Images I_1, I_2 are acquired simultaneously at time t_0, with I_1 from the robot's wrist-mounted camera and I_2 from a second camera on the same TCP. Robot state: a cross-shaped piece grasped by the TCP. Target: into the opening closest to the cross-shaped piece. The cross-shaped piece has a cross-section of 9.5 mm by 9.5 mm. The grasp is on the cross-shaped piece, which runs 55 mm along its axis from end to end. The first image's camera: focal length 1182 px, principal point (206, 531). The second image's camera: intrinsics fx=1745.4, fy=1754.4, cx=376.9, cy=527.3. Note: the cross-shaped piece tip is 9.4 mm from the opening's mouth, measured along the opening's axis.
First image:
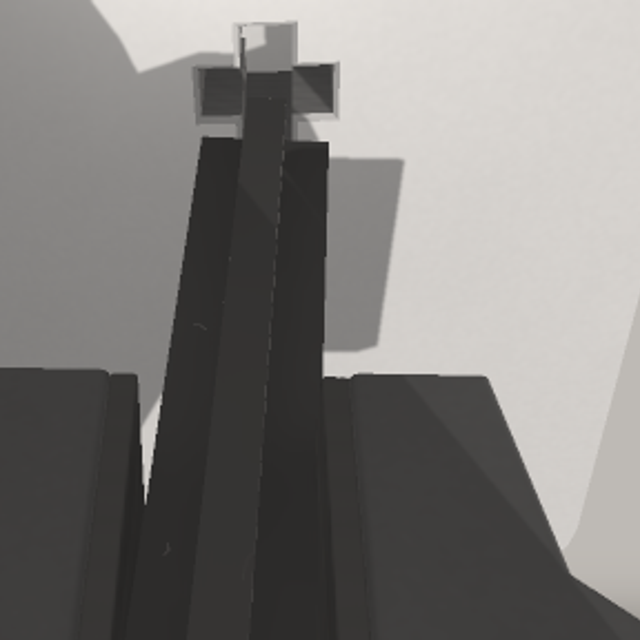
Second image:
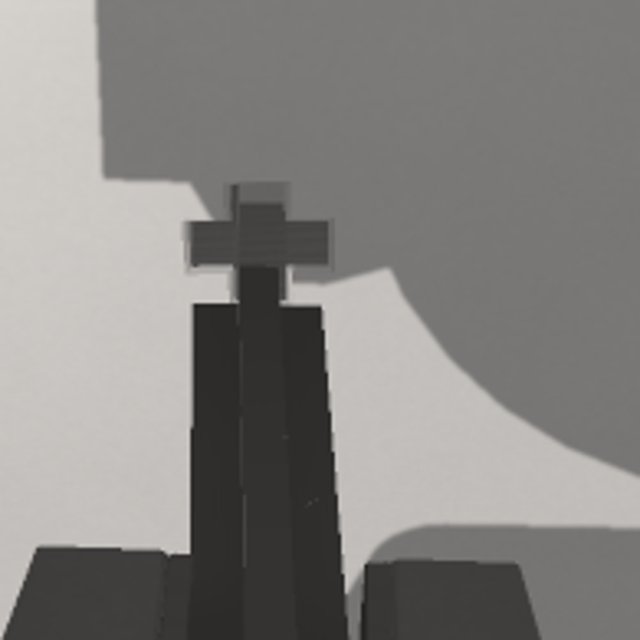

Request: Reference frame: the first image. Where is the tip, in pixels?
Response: (264, 155)

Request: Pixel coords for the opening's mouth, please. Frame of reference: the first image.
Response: (266, 93)

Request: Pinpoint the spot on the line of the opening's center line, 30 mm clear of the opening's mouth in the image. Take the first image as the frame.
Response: (260, 328)

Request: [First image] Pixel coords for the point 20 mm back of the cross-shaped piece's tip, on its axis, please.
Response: (249, 328)

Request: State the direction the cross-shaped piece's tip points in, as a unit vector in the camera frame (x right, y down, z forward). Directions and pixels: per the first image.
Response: [0.08, -0.76, 0.64]

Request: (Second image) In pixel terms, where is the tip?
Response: (257, 320)

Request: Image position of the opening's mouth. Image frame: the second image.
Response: (259, 246)

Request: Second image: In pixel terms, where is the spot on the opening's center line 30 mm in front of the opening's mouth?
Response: (252, 513)

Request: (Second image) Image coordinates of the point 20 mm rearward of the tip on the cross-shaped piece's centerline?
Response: (263, 500)

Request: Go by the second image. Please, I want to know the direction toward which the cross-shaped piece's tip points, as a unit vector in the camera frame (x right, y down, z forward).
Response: [-0.07, -0.67, 0.73]

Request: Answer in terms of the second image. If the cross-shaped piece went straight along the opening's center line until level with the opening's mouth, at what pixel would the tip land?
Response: (259, 246)

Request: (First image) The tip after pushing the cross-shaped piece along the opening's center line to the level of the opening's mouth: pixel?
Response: (266, 93)

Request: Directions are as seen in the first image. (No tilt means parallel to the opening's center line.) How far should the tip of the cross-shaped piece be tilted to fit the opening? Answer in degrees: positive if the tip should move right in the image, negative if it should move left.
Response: -2°

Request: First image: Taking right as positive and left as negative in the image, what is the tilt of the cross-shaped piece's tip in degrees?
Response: 2°

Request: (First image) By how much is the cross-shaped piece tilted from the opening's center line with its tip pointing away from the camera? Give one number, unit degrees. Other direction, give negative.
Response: -1

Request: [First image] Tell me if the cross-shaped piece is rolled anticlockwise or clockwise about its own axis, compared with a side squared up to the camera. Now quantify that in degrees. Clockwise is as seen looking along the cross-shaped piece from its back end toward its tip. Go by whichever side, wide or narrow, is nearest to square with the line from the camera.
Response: 2° anticlockwise

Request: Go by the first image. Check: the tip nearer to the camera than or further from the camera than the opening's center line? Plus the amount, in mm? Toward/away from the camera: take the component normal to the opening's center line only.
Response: 0 mm

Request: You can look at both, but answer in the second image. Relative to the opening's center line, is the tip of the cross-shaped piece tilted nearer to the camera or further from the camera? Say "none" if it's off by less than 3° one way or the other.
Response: none

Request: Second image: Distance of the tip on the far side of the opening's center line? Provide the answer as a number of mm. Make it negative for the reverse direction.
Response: 0

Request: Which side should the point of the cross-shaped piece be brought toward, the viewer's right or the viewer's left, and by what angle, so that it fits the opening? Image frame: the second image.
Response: The viewer's right, 2°

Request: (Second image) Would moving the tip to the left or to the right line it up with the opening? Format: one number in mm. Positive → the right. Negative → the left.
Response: 0

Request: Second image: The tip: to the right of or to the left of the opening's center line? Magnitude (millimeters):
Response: 0 mm
